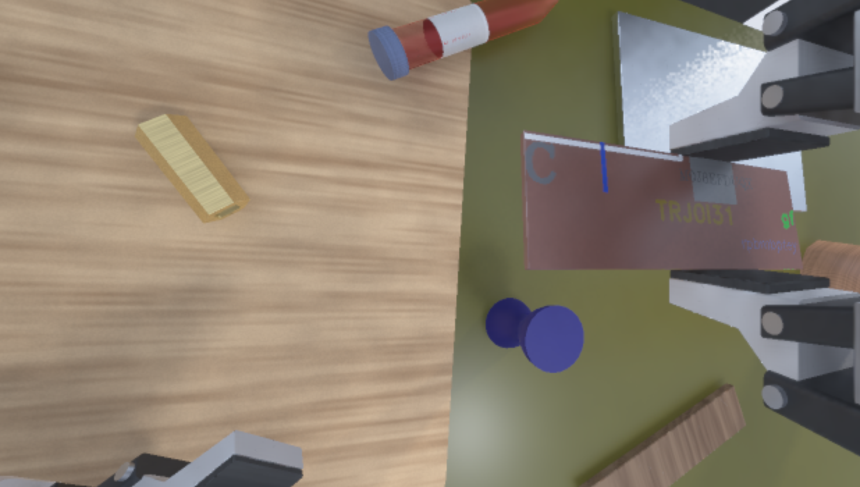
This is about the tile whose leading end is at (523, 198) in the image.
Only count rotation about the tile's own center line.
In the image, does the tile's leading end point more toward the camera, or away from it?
Toward

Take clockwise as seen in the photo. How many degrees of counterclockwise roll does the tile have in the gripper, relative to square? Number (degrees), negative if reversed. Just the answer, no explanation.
11
